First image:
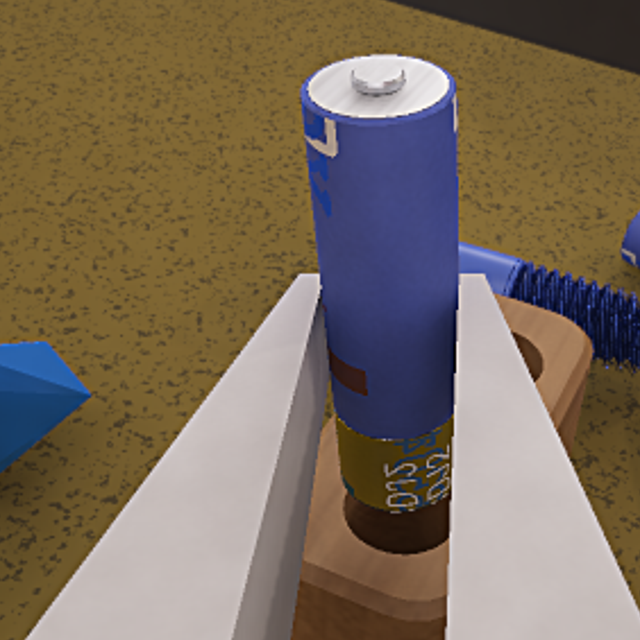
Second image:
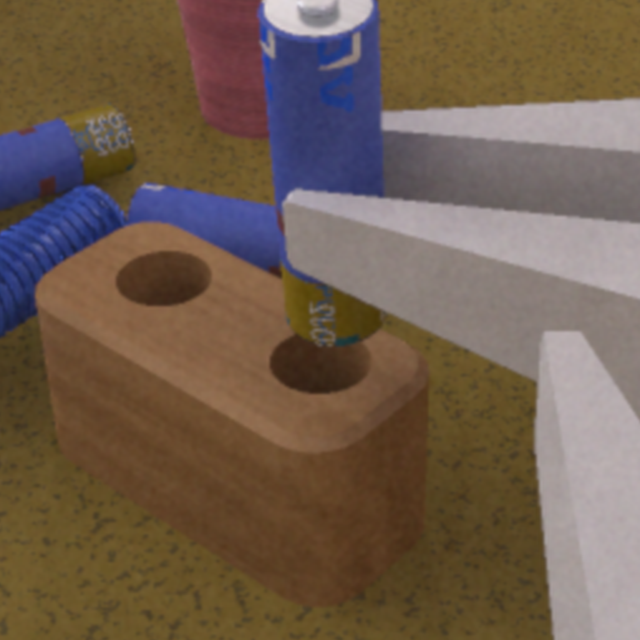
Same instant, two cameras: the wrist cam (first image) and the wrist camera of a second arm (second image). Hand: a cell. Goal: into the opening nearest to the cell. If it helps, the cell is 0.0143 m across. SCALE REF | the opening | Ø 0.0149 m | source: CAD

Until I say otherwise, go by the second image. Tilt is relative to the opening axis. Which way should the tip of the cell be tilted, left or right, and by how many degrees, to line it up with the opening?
Left, 2 degrees
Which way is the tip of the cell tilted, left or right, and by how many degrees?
Right, 2 degrees
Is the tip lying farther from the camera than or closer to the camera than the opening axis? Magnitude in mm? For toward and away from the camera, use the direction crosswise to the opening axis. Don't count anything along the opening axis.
1.5 mm closer
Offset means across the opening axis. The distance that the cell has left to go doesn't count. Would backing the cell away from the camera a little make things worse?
No
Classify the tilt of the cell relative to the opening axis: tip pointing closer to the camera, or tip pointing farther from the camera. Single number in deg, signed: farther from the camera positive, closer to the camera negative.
6
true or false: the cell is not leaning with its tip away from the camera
false
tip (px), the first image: (401, 467)
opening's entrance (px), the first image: (402, 506)
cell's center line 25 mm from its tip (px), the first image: (391, 300)
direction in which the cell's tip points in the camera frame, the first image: [0.00, 0.83, 0.56]
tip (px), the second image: (336, 313)
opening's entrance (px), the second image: (320, 361)
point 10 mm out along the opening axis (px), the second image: (319, 305)
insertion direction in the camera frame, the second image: [-0.01, 0.81, 0.59]
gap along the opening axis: 9.8 mm
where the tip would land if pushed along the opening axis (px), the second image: (337, 367)
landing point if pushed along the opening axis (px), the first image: (396, 523)
